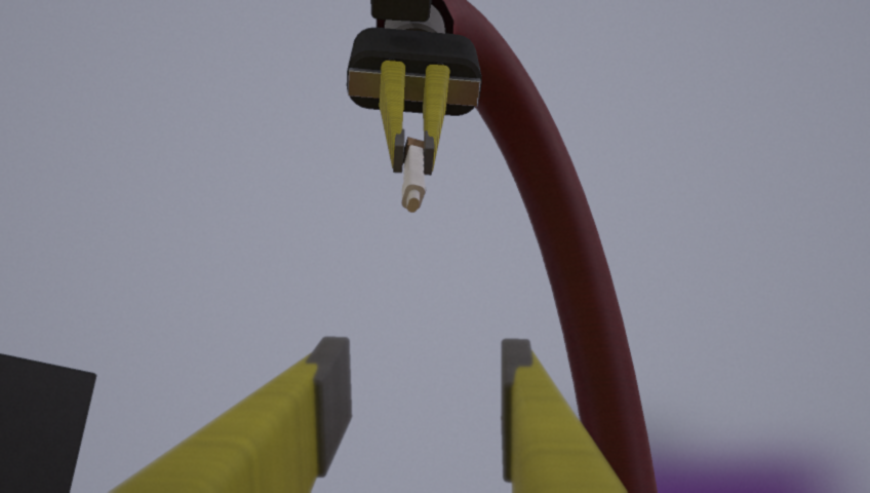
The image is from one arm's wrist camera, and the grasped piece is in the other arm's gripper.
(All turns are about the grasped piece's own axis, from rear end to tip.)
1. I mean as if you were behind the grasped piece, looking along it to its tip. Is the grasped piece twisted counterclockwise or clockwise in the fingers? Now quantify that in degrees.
11° counterclockwise

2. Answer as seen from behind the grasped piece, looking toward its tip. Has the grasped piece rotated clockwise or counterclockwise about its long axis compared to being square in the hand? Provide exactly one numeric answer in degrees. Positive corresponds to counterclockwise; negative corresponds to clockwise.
+11

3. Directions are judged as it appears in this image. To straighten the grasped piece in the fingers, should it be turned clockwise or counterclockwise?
counterclockwise
